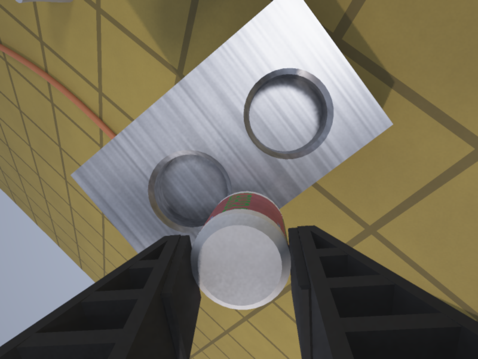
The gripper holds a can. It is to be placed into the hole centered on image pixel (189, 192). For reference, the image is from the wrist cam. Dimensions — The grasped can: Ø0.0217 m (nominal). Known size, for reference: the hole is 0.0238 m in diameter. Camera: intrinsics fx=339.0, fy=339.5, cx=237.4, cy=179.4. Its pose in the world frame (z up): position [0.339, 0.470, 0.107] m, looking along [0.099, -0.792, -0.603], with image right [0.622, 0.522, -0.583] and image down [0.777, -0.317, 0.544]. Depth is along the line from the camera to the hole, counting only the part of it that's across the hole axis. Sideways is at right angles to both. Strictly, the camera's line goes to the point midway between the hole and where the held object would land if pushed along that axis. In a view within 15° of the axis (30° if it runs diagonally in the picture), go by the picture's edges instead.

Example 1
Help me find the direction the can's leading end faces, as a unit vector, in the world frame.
[0.04, -0.69, -0.72]
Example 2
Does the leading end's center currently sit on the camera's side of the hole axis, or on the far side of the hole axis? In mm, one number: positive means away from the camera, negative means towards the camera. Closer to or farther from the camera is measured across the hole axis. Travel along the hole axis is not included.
0
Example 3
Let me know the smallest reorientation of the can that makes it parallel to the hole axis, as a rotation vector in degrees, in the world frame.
[-1, 1, -1]
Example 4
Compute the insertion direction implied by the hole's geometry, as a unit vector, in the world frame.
[0.00, -0.70, -0.71]
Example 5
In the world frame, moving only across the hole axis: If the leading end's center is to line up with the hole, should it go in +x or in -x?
-x
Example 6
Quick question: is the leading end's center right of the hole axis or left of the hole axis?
right
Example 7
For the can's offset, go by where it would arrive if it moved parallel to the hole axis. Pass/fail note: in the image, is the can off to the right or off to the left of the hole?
Off to the right
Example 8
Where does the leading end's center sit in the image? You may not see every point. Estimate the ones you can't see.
(247, 226)
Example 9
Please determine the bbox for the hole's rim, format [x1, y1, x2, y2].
[152, 155, 227, 228]
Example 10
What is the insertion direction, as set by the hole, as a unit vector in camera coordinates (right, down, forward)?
[0.05, -0.17, 0.98]
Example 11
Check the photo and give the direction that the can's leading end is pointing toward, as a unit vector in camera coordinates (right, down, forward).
[0.08, -0.15, 0.99]
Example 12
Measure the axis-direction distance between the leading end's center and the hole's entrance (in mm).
8 mm
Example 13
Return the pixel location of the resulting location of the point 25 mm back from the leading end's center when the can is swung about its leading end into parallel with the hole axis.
(244, 260)
